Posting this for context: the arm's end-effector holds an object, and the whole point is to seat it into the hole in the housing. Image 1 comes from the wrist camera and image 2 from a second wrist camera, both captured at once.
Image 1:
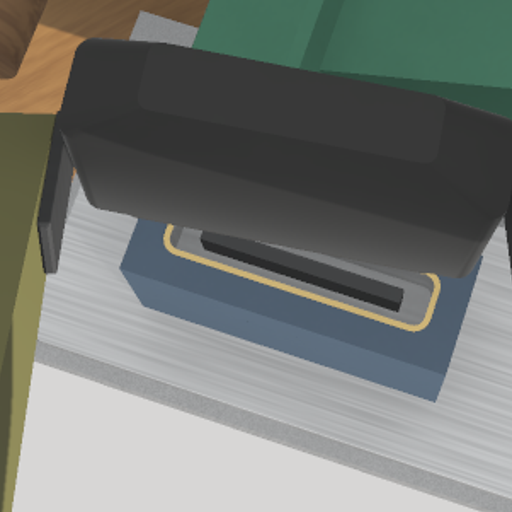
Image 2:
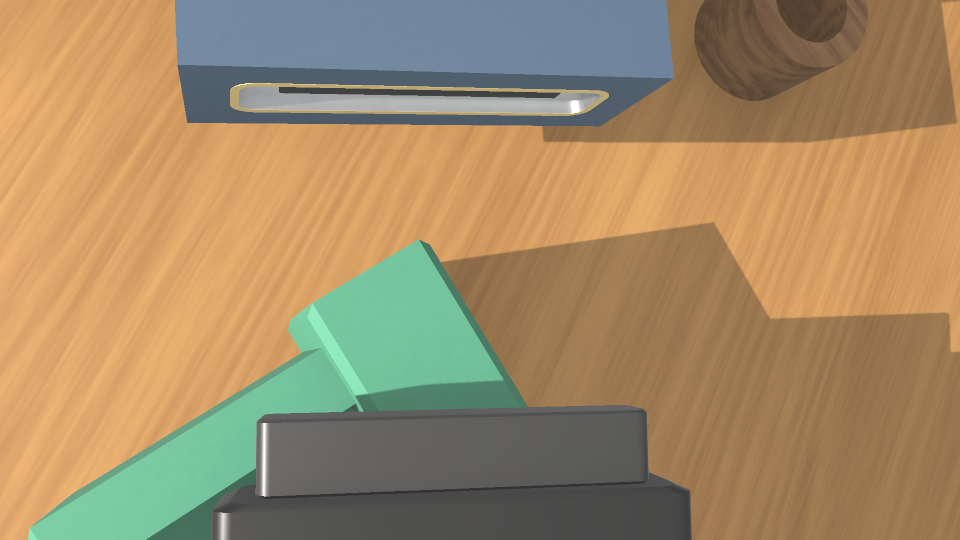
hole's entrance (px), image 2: [426, 101]
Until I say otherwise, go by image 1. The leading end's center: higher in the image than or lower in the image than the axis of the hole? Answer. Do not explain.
lower
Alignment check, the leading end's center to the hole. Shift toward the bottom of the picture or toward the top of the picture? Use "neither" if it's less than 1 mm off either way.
up
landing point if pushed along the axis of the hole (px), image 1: [294, 281]
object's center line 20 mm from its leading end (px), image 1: [288, 156]
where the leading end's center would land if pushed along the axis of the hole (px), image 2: [433, 92]
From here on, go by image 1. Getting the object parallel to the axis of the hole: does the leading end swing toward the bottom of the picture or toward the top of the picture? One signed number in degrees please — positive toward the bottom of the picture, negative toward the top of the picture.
-1
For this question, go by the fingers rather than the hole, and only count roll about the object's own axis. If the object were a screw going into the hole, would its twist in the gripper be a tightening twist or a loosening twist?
It would be a tightening twist of 10 degrees.
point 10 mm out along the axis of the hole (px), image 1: [298, 241]
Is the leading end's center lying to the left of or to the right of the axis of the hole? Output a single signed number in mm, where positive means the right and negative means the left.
-0.8
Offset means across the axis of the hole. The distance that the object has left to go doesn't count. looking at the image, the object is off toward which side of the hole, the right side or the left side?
the left side
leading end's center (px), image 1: [284, 218]
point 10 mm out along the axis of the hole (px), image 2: [433, 205]
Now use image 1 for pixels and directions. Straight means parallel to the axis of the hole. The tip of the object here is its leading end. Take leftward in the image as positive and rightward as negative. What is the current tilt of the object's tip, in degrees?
4°
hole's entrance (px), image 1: [301, 262]
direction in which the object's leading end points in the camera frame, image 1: [-0.05, 0.28, 0.96]
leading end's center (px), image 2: [455, 411]
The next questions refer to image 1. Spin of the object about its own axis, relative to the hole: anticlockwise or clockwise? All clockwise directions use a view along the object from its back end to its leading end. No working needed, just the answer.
anticlockwise
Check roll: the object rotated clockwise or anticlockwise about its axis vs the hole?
anticlockwise
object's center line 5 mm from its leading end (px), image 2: [456, 469]
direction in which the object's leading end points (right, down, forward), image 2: [-0.01, -1.00, 0.08]
